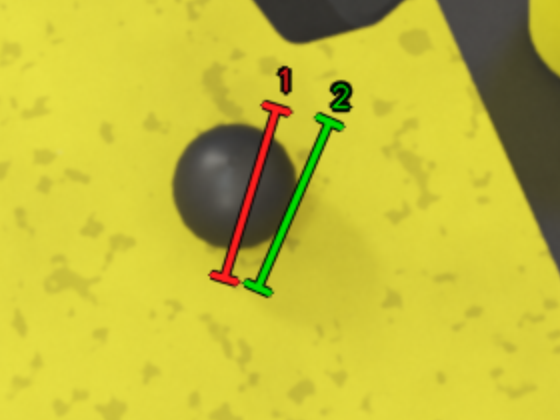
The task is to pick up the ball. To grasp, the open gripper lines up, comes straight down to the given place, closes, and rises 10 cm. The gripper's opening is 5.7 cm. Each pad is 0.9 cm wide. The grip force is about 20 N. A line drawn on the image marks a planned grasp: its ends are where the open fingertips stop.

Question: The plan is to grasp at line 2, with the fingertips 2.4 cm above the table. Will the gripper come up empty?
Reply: Yes.
